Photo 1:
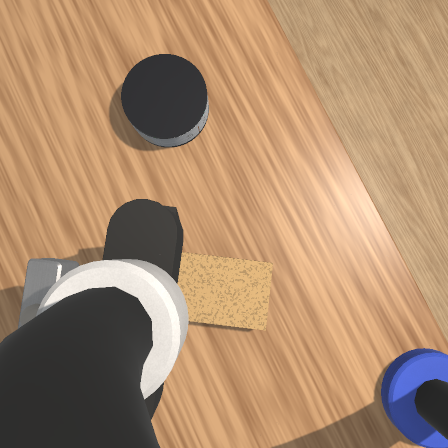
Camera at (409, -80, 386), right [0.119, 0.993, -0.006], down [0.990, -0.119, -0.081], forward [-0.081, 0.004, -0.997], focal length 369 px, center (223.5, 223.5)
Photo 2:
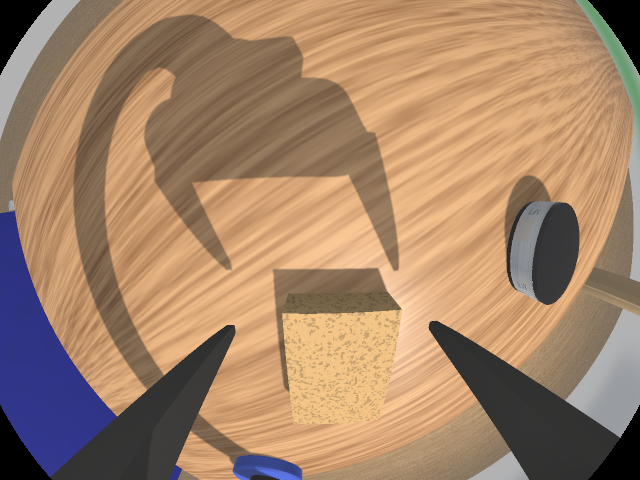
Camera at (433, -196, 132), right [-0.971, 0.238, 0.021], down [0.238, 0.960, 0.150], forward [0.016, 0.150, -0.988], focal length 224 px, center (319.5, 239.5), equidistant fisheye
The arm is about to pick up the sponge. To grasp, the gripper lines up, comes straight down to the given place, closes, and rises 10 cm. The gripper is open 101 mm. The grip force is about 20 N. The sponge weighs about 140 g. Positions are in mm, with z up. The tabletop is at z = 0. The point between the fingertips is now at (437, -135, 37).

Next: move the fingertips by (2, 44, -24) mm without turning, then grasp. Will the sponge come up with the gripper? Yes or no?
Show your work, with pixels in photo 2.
Open fingertips: (268, 364) and (413, 358)
Their height above the table: 14 mm
Way in: clear.
The fingers overlap it by 14 mm from their tips.
Width at the pads: 63 mm
Once gripped, the pads press on it head-on.
Weight: about 140 g
Center of mass: (338, 367), 2 mm horizontally from the middle of where it's gripped
The pads can hold that.
Answer: Yes

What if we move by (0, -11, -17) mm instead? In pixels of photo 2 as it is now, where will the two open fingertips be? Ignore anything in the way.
(238, 296) and (415, 295)
